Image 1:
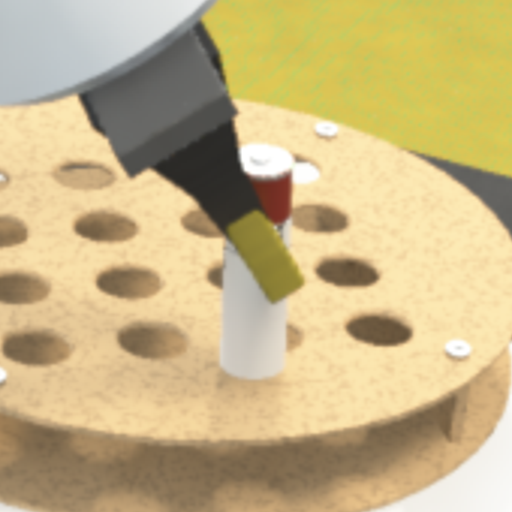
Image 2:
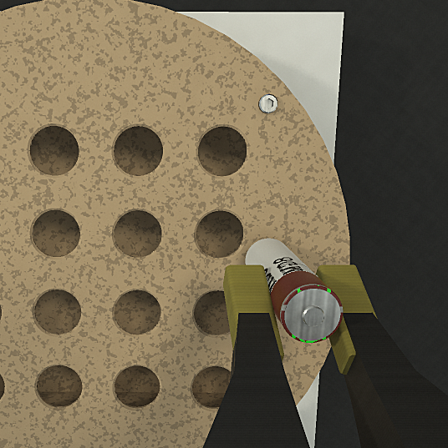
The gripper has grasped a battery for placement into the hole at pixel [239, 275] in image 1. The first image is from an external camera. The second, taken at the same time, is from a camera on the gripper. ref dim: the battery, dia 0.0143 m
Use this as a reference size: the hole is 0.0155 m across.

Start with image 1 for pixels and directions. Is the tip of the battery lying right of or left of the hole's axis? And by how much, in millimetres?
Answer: Right, 4.9 mm
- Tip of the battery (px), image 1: (252, 363)
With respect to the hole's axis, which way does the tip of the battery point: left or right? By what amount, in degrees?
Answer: Right, 3 degrees
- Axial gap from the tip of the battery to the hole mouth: 1.7 mm
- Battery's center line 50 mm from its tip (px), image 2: (312, 315)
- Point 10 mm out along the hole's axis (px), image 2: (138, 239)
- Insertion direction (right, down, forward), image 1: [-0.10, 0.85, 0.52]
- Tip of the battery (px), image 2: (267, 259)
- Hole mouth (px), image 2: (138, 234)
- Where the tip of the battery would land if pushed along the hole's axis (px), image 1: (251, 370)
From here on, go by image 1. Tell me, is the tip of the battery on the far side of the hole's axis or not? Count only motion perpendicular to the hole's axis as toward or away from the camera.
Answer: No
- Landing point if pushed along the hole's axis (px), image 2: (266, 258)
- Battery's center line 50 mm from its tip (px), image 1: (260, 159)
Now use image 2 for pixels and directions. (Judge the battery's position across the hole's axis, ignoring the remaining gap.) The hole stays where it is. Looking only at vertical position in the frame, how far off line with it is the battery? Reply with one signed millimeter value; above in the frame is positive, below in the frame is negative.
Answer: -7.9 mm
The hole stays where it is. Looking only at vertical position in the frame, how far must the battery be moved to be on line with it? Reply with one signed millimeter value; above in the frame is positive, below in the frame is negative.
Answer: +7.9 mm
